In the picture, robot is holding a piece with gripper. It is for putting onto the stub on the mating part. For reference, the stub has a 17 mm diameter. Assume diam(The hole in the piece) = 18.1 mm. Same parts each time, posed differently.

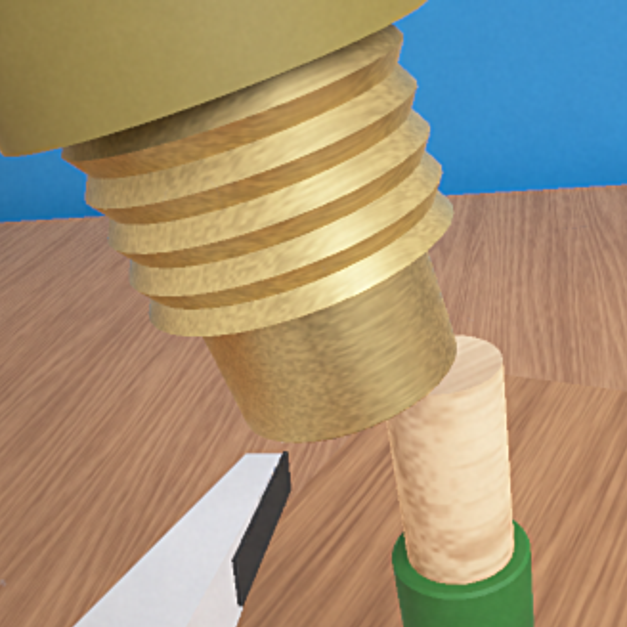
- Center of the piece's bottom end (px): (350, 377)
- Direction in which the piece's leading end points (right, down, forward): [0.27, 0.79, 0.56]

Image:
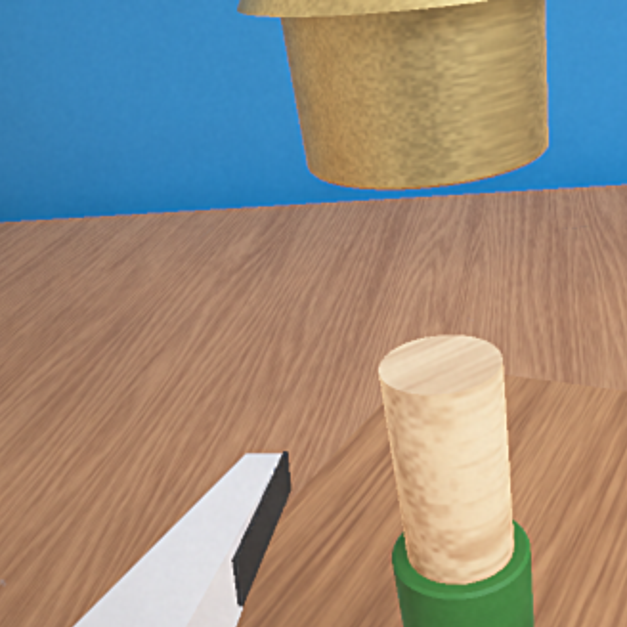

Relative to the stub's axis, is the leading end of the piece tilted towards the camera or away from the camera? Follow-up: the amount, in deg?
0.0°
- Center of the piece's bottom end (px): (428, 153)
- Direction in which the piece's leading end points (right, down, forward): [0.08, 0.82, 0.57]

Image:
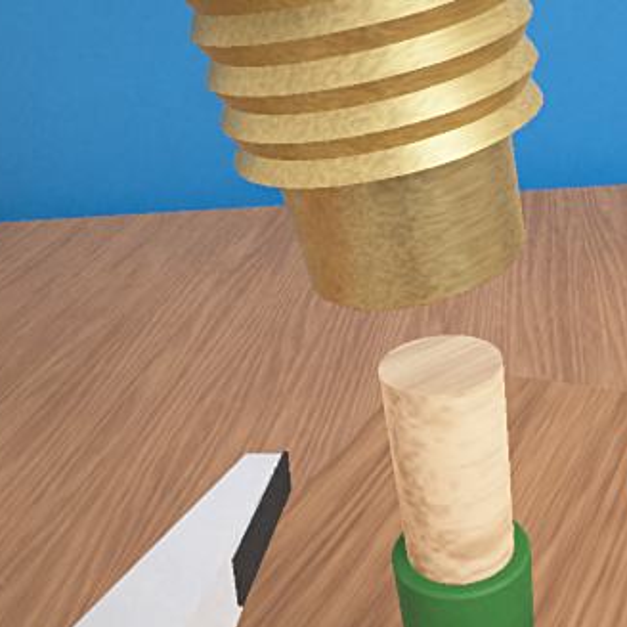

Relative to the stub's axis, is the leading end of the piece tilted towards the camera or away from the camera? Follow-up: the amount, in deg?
Away, 3.5°
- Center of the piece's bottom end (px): (417, 256)
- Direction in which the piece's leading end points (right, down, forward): [0.18, 0.77, 0.61]

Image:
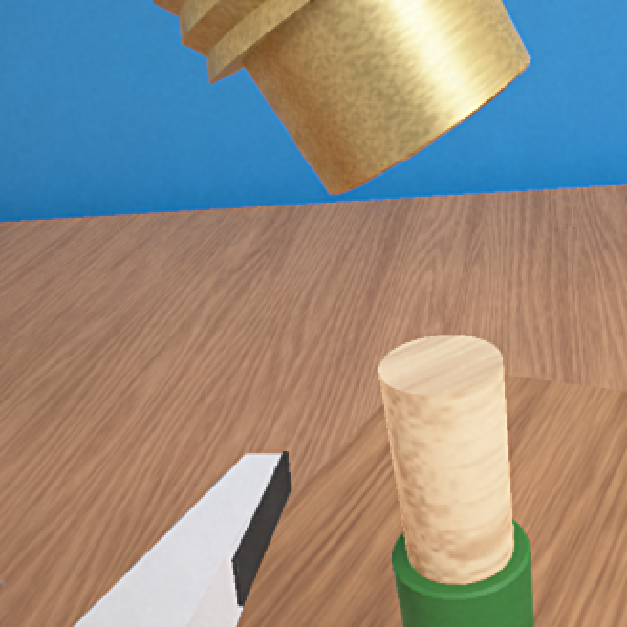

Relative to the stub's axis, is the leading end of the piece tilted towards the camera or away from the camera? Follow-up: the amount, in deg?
Towards, 5.8°
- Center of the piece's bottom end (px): (427, 127)
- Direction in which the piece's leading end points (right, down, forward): [0.52, 0.74, 0.43]

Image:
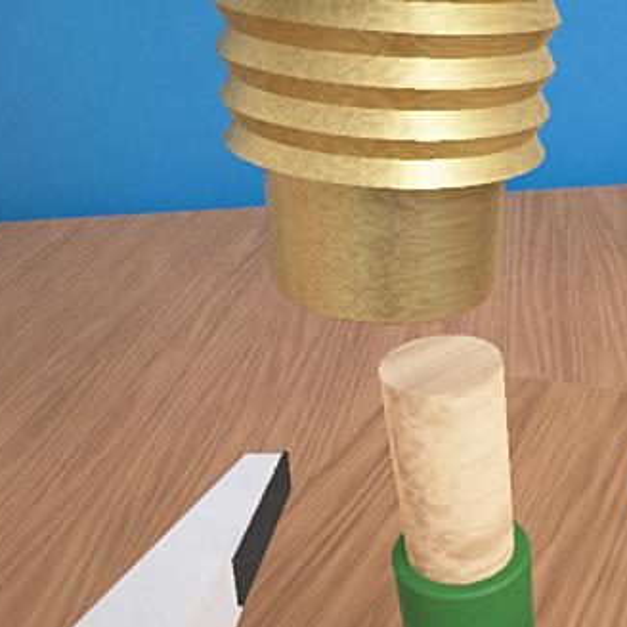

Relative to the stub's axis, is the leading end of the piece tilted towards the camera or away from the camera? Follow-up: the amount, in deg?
Away, 1.1°
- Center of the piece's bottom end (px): (384, 276)
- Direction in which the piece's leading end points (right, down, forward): [-0.07, 0.82, 0.57]

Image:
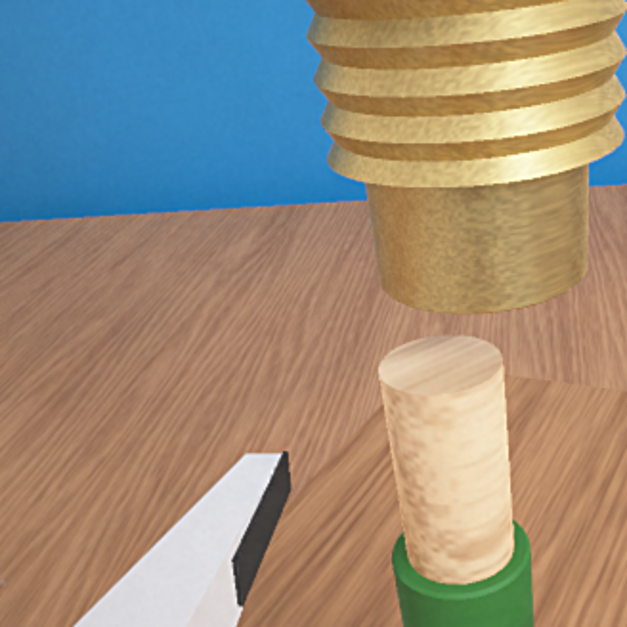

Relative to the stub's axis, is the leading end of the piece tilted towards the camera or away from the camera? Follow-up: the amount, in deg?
0.0°
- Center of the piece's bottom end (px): (483, 270)
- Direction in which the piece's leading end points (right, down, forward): [0.08, 0.82, 0.57]

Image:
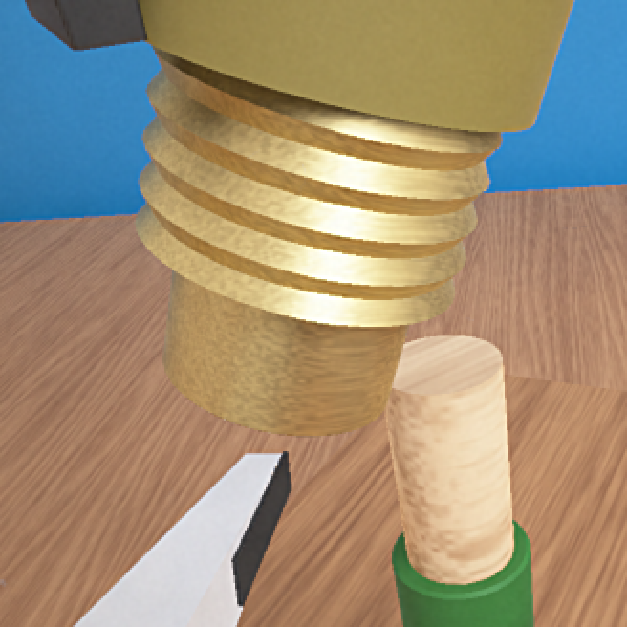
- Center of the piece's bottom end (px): (279, 374)
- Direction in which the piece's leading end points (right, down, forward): [-0.28, 0.80, 0.52]

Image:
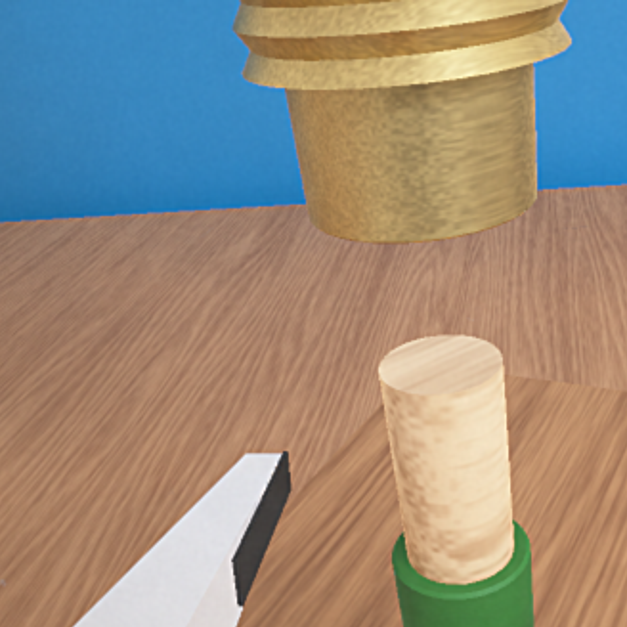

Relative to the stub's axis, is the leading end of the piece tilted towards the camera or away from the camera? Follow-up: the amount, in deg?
0.0°
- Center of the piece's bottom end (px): (423, 203)
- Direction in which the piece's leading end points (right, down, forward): [0.08, 0.82, 0.57]
